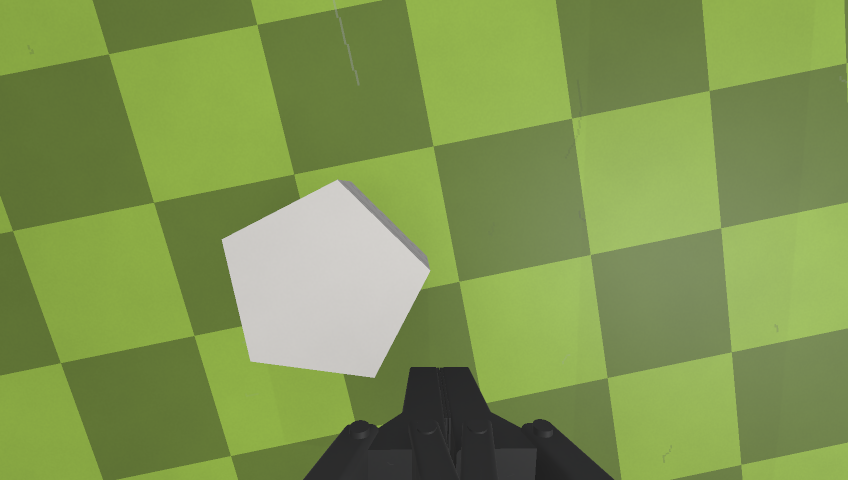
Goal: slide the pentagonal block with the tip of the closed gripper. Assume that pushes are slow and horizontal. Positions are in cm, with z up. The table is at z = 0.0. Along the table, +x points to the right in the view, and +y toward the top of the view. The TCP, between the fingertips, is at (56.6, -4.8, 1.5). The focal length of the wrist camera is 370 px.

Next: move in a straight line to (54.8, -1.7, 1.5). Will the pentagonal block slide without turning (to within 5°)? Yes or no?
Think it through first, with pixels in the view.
The push goes from (438, 396) to (384, 305).
In the view, it goes mostly up.
The center of mass is at (332, 278).
The push's line passes right of the center of mass.
Pushing up, right of the center of mass, turns it counterclockwise.
Answer: No

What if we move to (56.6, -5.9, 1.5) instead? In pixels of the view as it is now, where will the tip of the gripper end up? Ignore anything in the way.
(438, 430)
